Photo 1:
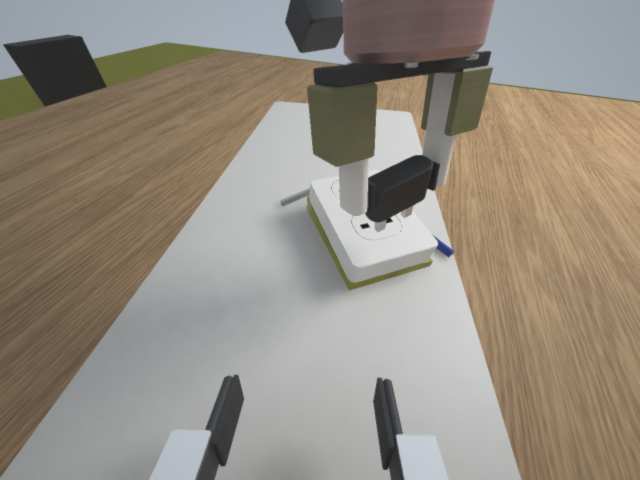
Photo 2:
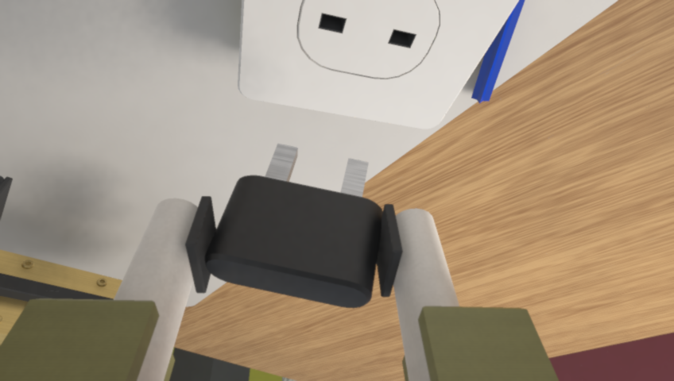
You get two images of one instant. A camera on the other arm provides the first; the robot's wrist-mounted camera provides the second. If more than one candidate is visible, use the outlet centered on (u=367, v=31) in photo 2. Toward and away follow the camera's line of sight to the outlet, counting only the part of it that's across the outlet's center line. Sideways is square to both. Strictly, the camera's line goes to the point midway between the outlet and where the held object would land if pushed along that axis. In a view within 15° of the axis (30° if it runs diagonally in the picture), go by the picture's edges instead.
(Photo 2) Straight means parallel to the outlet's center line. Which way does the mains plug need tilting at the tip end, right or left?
Left
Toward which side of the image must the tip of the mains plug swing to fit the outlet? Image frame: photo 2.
Left
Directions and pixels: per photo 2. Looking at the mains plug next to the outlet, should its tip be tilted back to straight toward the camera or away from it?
Its tip should be tilted back toward the camera.
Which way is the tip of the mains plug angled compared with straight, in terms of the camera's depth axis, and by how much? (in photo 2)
Away from the camera, 3.4°
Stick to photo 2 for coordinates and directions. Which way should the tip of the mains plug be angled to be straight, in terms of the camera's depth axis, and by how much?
Toward the camera, 3.4°
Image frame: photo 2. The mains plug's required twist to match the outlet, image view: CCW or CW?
CW
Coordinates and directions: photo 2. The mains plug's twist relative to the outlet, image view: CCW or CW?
CCW
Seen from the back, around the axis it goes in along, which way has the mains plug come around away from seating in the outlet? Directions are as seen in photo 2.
Counterclockwise
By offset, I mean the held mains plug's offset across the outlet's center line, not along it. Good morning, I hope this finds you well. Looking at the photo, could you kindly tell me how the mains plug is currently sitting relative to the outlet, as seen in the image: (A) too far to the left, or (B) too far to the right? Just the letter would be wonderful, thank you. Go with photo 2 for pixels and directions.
A
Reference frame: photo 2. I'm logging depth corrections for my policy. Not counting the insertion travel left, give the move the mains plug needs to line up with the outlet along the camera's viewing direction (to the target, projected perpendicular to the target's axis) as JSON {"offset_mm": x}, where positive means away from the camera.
{"offset_mm": -22.9}
